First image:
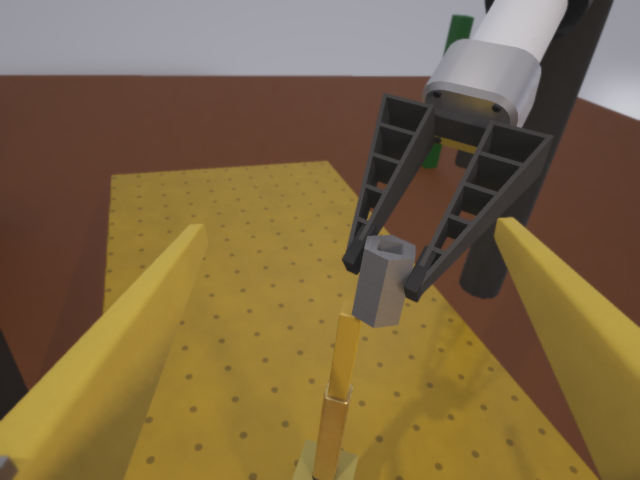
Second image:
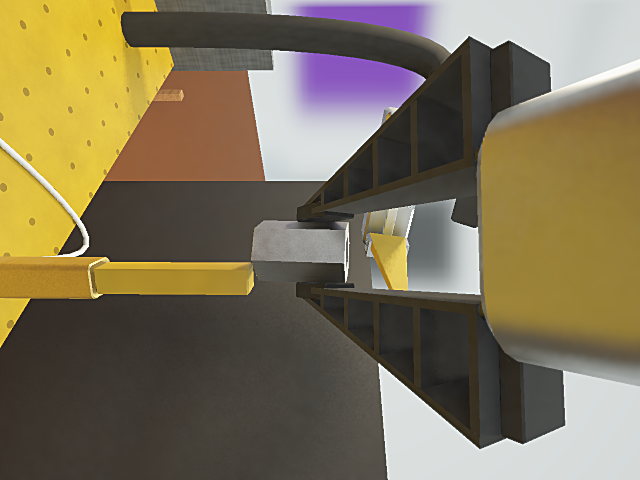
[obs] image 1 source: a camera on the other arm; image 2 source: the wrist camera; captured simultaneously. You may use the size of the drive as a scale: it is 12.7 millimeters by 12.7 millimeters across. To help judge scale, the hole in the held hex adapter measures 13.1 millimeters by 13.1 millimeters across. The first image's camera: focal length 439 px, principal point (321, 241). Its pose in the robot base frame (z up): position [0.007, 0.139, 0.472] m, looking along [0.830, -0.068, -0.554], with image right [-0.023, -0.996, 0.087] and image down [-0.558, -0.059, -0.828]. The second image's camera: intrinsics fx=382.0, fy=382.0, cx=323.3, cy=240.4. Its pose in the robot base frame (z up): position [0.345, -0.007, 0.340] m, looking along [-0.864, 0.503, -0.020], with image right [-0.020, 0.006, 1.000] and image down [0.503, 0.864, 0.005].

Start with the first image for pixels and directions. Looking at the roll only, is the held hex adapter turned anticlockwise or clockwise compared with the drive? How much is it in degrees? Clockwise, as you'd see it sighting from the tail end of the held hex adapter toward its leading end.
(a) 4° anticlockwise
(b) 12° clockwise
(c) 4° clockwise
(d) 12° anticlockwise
a

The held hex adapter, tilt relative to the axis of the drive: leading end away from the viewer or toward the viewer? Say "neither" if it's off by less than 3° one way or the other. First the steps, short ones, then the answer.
If it were straight, the held hex adapter would be seen about 48° from end-on
It's seen about 55° from end-on
Its tail end leans 55 - 48 = 7° away from the viewer, so its leading end points toward the viewer
=> Toward

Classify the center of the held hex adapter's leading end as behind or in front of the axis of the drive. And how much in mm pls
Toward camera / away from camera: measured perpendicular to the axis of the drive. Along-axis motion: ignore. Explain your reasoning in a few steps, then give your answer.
The first image: leading end at (375, 312), drive at (352, 308)
The second image: leading end at (260, 249), drive at (251, 278)
Let g be the gap along the axis, d the offset away from the first image's camera, and s the offset to the right in the first image
s ≈ 13.3 mm
In the first image it looks 0.4 mm out along the axis: 0.75 g + 0.67 d - 0.02 s = 0.4
In the second image it looks 4.1 mm out along the axis: 0.98 g - 0.19 d - 0.08 s = 4.1
Solving: g = 4.5 mm, d = -4.0 mm
=> 4.0 mm in front

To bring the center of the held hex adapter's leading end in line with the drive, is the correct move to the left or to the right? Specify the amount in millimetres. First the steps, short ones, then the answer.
Leading end at (375, 312), drive at (352, 308)
Gap along the axis ≈ 4.5 mm
Pushed straight on, it lands at (374, 318)
Its miss has a component of 23.4 px to the right
Scale that way ≈ 1.76 px/mm
Offset = 23.4 / 1.76 = 13.3 mm
=> 13.3 mm left
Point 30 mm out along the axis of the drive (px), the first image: (359, 267)
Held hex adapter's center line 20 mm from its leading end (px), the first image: (382, 282)
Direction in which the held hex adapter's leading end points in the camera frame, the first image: [-0.12, 0.88, 0.46]
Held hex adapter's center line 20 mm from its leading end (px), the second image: (301, 251)
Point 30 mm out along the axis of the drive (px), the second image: (313, 278)
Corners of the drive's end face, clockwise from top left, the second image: (252, 264), (253, 285), (249, 293), (248, 271)
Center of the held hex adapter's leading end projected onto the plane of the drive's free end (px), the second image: (251, 249)

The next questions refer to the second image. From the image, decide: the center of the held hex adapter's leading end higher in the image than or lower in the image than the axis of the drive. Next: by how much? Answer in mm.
13.8 mm higher

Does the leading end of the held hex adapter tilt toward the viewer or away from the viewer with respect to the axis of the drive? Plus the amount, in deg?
7° away

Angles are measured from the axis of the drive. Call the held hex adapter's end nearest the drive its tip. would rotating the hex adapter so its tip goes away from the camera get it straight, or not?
no
